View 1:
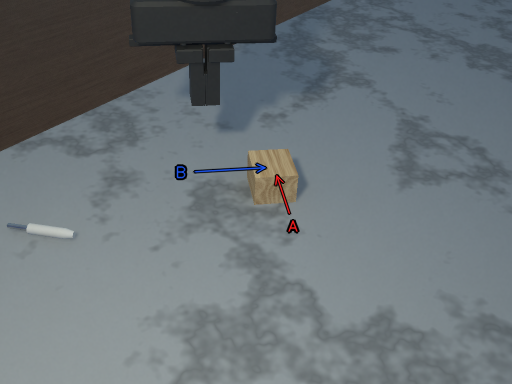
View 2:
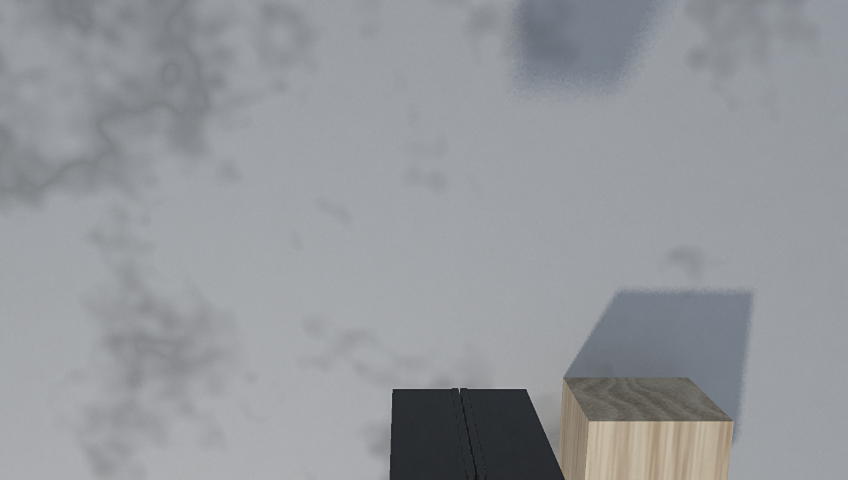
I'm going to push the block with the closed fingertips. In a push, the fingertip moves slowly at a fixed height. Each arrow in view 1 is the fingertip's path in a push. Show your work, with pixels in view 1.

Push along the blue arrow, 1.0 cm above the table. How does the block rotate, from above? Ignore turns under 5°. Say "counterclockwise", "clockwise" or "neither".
Center of mass: [271, 176]
Path: [194, 171] to [264, 167]
Looking along the push, its line passes 2.0 cm left of the center of mass.
Pushing on the left turns it clockwise.
Answer: clockwise
